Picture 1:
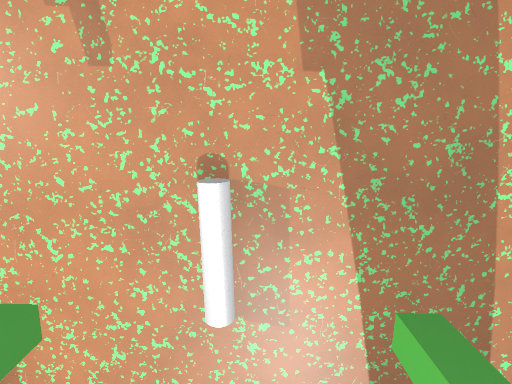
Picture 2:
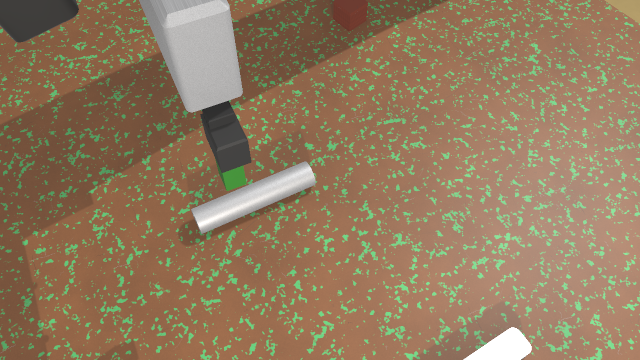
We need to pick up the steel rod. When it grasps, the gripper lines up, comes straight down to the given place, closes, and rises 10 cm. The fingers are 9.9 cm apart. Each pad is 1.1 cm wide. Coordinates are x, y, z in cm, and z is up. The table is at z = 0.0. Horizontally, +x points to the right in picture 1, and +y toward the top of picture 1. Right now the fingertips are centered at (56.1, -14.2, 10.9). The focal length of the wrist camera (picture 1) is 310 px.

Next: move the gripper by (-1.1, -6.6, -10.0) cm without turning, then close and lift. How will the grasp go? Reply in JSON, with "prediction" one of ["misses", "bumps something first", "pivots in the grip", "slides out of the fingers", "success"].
{"prediction": "success"}

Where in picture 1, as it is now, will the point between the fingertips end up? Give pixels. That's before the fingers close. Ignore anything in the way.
(222, 320)
